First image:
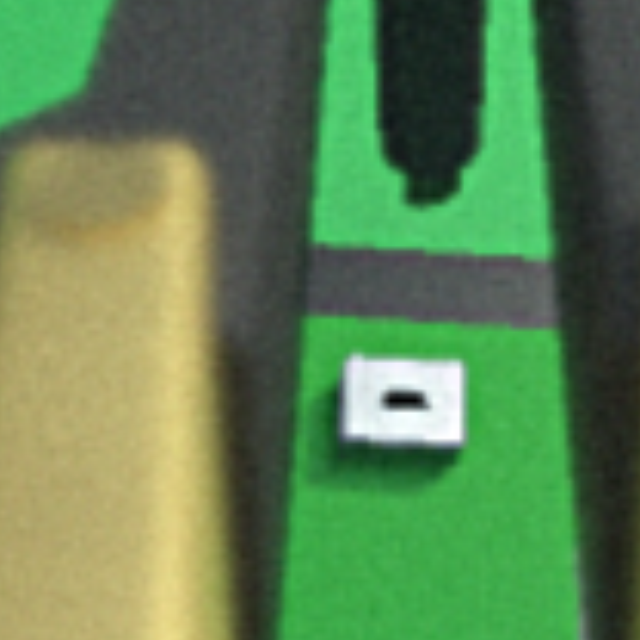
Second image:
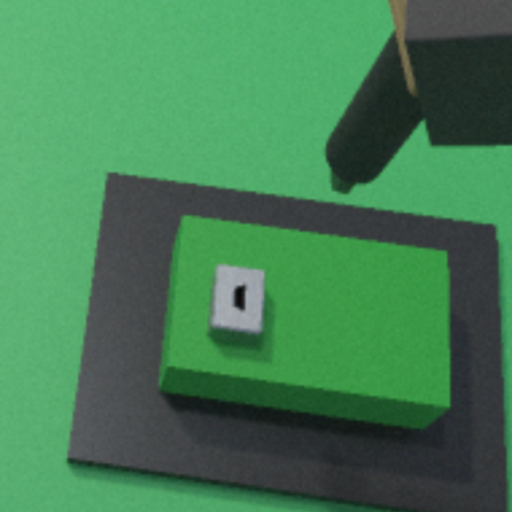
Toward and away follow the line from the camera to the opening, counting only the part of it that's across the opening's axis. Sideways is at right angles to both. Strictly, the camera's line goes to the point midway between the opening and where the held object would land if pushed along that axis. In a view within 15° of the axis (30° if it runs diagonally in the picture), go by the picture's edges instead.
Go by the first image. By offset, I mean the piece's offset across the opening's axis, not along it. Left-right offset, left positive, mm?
2.9 mm
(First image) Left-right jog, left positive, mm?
-2.9 mm
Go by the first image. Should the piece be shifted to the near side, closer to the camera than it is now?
No
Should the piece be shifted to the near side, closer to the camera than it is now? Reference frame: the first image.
No
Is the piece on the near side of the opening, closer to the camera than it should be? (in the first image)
Yes
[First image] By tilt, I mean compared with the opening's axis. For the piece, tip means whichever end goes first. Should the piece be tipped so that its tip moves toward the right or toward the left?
Its tip should move toward the left.
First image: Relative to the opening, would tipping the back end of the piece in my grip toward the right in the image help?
Yes
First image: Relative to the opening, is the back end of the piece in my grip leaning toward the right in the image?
No
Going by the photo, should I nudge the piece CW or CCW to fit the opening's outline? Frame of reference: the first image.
Nudge it 14° CW.
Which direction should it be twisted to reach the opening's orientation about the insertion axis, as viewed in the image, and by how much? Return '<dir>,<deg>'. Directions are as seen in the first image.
clockwise,14
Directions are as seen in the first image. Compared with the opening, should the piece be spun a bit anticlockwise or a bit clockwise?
clockwise
